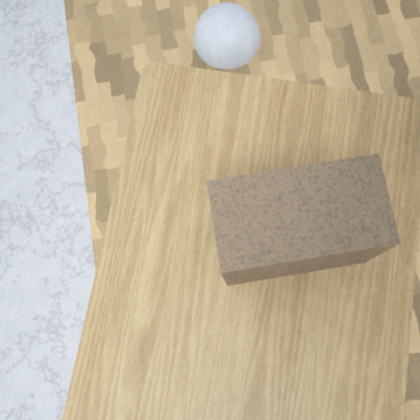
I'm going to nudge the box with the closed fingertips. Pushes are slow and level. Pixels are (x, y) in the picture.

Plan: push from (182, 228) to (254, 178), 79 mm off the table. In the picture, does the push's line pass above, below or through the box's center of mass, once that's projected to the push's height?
Above it

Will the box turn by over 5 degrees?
Yes
